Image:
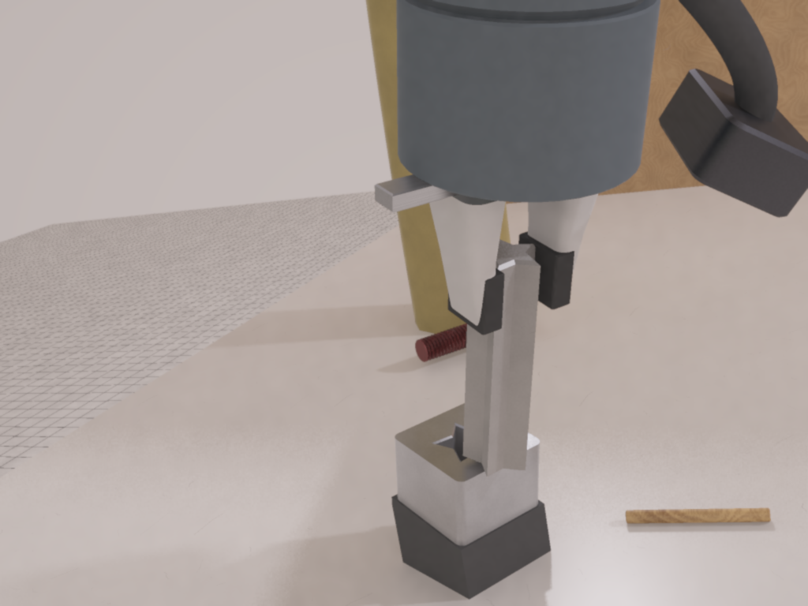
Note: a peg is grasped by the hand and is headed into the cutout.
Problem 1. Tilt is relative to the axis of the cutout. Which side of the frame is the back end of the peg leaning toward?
Right

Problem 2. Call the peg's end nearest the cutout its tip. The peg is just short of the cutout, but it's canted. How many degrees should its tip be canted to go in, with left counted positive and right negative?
-2.1°

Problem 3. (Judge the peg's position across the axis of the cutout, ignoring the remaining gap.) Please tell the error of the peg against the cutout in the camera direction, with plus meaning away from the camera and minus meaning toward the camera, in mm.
-13.4 mm

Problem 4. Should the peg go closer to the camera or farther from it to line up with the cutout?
Farther

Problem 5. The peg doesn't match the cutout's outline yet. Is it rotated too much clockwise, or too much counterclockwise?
It's rotated too much clockwise.

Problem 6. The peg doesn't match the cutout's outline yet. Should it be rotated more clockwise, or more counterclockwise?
It should be rotated more counterclockwise.

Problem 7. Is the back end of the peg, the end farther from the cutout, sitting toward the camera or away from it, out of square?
Toward the camera

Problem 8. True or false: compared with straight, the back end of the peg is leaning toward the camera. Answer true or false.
true
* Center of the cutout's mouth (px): [468, 441]
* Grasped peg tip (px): [496, 459]
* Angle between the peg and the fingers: 0.0°
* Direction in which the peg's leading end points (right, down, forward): [0.01, 0.86, 0.50]
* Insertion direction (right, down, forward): [0.04, 0.90, 0.43]

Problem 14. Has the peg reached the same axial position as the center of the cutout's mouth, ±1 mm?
Yes
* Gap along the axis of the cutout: 0.9 mm
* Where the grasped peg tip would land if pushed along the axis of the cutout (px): [496, 461]
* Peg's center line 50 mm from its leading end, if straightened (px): [497, 343]
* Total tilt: 4.9°
